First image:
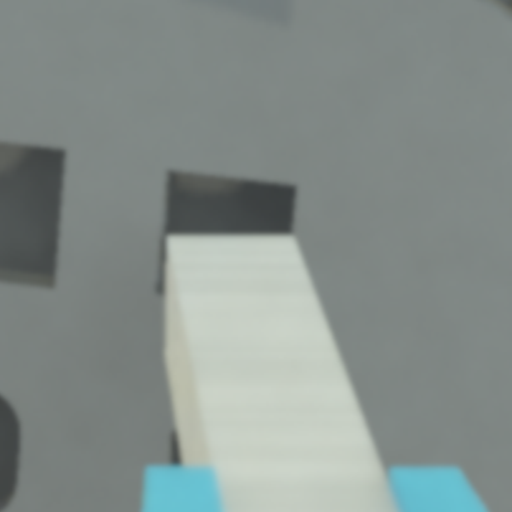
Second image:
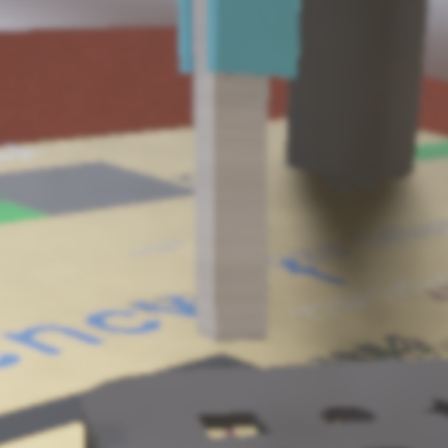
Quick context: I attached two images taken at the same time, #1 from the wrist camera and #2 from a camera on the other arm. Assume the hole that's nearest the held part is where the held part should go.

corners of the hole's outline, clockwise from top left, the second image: (195, 414), (253, 411), (271, 433), (211, 437)
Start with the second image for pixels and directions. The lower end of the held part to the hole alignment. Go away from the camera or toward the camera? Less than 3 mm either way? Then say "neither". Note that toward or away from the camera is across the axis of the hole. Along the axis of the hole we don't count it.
neither
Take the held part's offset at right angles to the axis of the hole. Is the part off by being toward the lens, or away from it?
Away from the lens, 1.5 mm.
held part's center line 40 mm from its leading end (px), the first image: (282, 498)
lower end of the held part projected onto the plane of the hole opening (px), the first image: (245, 236)
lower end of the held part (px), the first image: (228, 294)
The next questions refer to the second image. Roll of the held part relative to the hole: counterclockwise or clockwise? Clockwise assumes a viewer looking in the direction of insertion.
counterclockwise
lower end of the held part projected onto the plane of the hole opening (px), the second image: (227, 420)
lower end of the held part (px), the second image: (231, 337)
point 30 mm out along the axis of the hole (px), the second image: (239, 277)
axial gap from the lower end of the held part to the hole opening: 17.3 mm
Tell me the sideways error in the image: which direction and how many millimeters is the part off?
Left, 1.1 mm
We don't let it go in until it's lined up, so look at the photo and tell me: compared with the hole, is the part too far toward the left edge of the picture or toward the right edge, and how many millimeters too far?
Toward the left edge, 1.1 mm
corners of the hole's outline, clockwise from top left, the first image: (166, 169), (297, 185), (284, 310), (155, 294)
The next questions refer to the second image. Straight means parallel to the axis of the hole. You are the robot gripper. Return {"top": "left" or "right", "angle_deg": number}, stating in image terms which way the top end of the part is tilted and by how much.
{"top": "left", "angle_deg": 2.5}
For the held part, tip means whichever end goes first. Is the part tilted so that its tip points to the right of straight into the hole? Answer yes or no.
yes
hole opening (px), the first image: (225, 240)
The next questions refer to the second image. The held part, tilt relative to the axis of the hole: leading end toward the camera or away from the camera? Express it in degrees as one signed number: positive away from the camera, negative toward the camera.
-9.8
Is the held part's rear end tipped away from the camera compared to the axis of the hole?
yes
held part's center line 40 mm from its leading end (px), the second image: (230, 126)
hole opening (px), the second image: (233, 423)
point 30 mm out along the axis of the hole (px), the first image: (190, 348)
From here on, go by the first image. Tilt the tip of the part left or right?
Right
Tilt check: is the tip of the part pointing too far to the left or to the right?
left
